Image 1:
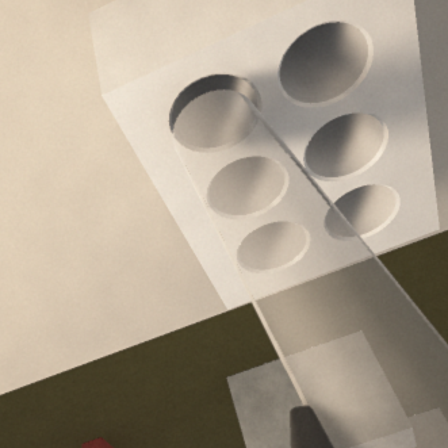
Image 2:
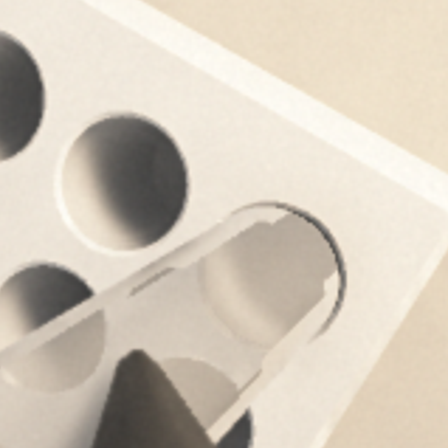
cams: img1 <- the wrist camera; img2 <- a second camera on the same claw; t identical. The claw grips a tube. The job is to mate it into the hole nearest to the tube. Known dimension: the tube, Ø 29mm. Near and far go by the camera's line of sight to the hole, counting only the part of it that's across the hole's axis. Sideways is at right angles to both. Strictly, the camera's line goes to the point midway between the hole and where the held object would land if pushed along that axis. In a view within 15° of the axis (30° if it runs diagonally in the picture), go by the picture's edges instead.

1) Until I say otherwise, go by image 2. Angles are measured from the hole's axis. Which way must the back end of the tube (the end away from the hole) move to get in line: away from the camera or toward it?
Toward it
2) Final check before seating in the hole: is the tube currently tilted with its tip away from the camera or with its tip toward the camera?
It is tilted with its tip 4° toward the camera.
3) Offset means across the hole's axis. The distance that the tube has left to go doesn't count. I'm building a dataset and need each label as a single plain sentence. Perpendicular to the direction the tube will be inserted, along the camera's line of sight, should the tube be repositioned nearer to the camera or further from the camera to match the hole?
It should be repositioned further from the camera.
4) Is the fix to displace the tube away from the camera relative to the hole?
Yes
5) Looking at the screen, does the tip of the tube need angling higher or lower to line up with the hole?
Lower
